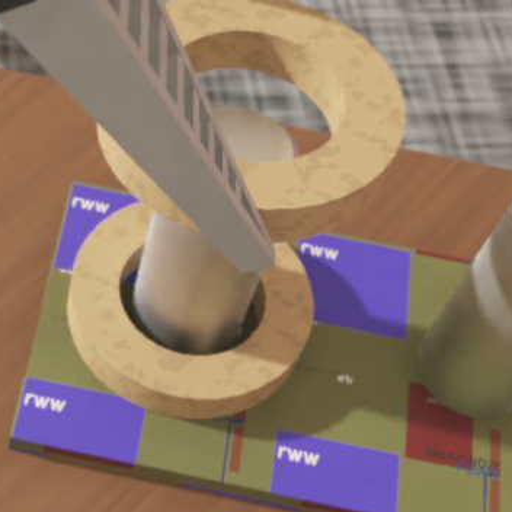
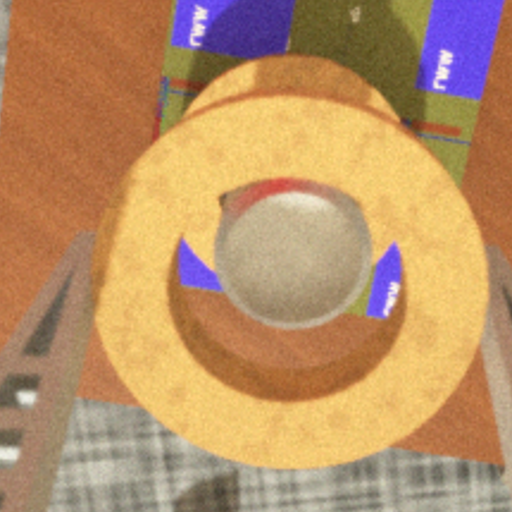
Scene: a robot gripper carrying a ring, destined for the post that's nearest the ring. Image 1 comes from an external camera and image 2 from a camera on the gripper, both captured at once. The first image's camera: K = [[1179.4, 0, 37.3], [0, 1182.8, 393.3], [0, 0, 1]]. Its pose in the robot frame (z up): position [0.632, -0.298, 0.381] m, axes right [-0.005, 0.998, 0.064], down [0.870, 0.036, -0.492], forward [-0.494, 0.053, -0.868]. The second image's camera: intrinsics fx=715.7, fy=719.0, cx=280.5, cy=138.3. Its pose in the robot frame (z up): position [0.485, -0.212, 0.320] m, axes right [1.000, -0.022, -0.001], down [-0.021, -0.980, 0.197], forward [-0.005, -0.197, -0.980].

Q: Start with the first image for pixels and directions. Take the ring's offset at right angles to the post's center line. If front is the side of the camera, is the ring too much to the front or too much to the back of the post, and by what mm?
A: Too much to the back, 1 mm.
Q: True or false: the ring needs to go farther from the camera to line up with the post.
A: False
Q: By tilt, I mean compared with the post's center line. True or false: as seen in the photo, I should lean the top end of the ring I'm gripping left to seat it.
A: False
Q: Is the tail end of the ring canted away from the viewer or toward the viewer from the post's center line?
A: away
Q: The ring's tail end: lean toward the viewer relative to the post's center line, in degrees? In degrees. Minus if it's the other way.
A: -2.6
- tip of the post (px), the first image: (237, 148)
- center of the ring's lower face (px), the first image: (243, 130)
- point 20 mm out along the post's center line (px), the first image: (262, 68)
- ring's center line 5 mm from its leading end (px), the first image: (248, 109)
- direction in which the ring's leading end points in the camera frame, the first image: [-0.05, 0.54, 0.84]
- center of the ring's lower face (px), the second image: (289, 267)
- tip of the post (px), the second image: (293, 259)
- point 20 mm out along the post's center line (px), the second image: (295, 317)
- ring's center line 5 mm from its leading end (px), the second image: (287, 282)
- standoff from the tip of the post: 4 mm
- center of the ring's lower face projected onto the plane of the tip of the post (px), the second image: (288, 257)
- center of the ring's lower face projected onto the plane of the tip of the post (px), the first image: (238, 145)
